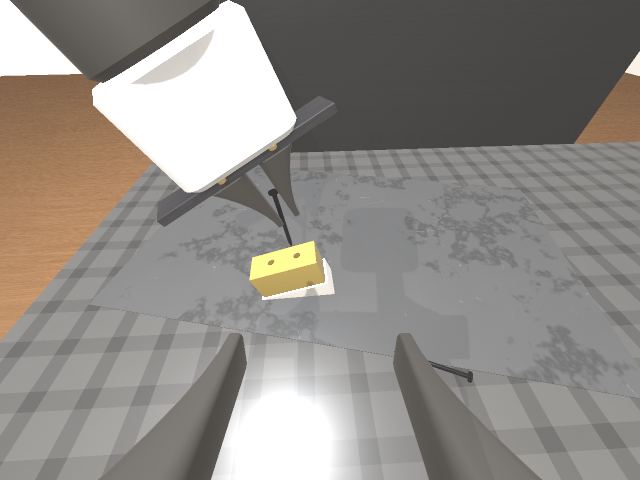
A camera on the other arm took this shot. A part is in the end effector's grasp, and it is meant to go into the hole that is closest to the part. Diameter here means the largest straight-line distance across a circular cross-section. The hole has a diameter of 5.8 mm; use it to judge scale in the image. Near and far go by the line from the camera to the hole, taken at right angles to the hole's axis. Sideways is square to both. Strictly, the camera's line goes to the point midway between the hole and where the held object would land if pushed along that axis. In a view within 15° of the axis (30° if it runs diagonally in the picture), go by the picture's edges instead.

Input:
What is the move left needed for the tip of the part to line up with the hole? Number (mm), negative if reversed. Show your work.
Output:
Tip at (291, 246), hole at (296, 255)
Gap along the axis ≈ 7.7 mm
Pushed straight in, it lands at (294, 251)
Its miss has a component of 0.1 px left
Scale that way ≈ 1.18 px/mm
Offset = 0.1 / 1.18 = 0.1 mm
Answer: -0.1
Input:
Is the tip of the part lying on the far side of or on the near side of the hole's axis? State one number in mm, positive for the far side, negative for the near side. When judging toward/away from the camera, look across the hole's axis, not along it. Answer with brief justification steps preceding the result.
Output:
Tip at (291, 246), hole at (296, 255)
Gap along the axis ≈ 7.7 mm
Pushed straight in, it lands at (294, 251)
Its miss has a component of 3.6 px to the far side
Scale that way ≈ 0.82 px/mm
Offset = 3.6 / 0.82 = 4.4 mm
Answer: +4.4
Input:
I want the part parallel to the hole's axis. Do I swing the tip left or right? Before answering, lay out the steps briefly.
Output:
Tip at (291, 246)
50 mm back along its center line: (274, 196)
If it were straight, that would be at (265, 199)
The difference has a component of 9.6 px right
At about 1.43 px/mm, that's 9.6 / 1.43 = 6.7 mm
Its rear end leans asin(6.7 / 50) = 8° that way, so its tip points left
Answer: right
